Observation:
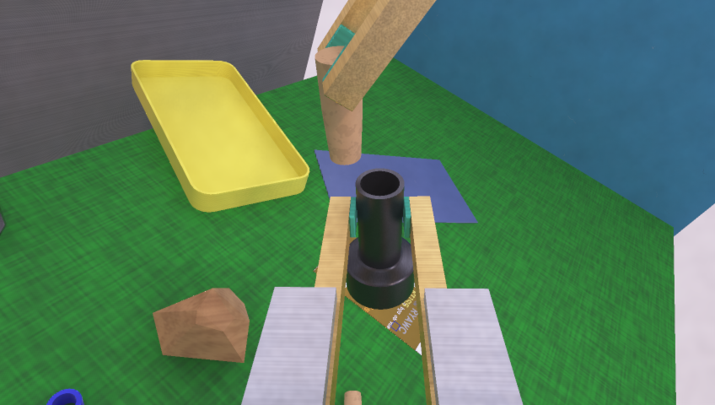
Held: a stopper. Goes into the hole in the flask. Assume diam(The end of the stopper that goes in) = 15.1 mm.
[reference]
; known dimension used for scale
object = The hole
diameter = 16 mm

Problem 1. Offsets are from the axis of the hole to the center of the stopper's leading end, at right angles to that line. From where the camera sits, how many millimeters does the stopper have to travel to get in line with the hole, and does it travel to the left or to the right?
13.4 mm, to the right
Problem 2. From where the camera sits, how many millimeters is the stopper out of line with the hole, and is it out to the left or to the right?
13.4 mm, to the left
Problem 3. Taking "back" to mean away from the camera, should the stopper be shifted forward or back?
forward
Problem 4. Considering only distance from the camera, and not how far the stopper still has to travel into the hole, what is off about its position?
It is too far from the camera
